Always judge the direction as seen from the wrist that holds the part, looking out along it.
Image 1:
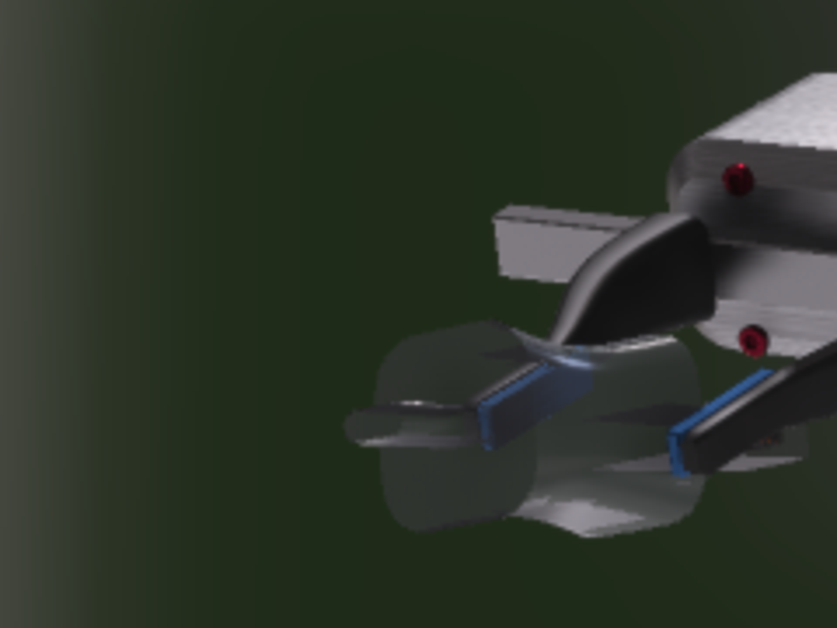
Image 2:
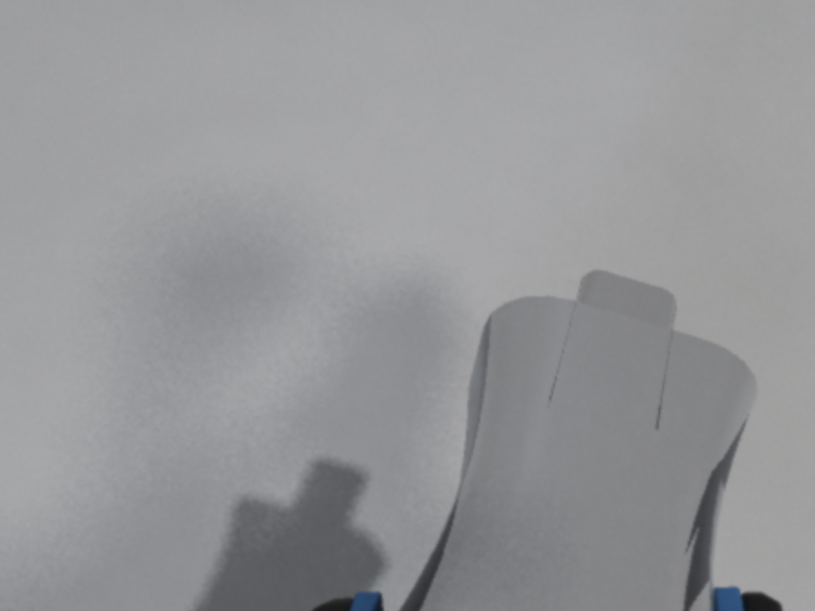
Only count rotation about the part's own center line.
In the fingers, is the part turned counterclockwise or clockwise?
Clockwise

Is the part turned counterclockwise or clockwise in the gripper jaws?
Clockwise
